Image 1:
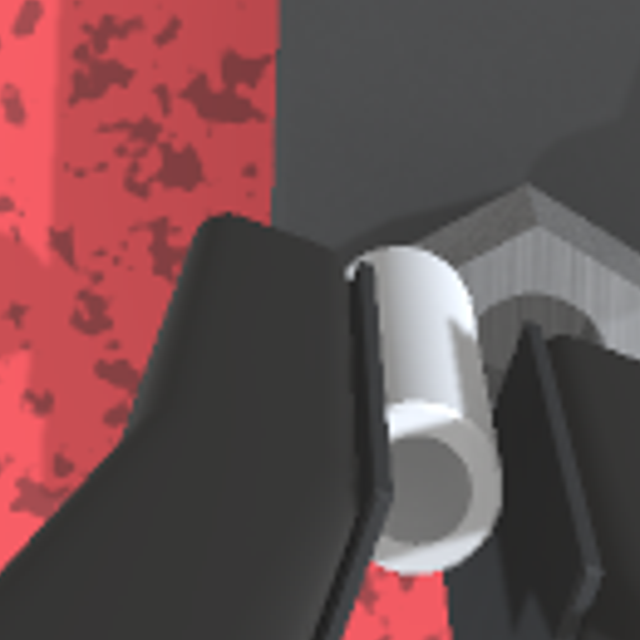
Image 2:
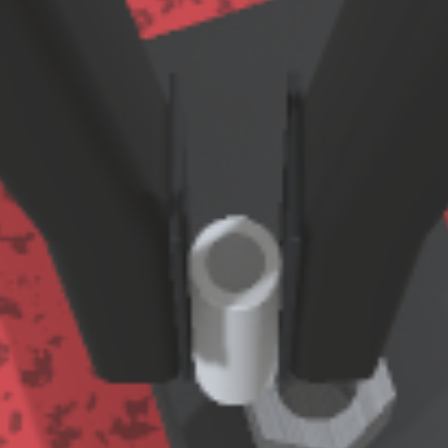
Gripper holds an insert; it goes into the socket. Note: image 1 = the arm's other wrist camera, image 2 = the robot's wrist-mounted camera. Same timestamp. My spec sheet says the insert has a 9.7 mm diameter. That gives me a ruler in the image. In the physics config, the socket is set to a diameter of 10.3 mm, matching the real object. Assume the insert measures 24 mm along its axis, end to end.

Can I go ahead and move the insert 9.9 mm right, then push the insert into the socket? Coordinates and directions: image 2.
Yes. It's already straight, so go ahead.
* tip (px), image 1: (399, 319)
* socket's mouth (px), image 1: (533, 369)
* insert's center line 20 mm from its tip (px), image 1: (413, 459)
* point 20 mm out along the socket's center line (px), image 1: (566, 514)
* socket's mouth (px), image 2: (317, 378)
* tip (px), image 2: (235, 365)
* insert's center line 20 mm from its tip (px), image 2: (235, 281)
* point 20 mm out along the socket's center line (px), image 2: (328, 297)
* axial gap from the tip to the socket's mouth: 2.0 mm
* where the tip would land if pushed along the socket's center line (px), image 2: (235, 372)
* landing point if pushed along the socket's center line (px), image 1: (398, 307)

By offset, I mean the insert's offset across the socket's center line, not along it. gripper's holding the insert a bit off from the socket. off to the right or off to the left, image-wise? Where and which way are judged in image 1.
to the left

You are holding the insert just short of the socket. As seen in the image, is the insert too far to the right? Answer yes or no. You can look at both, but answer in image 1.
No
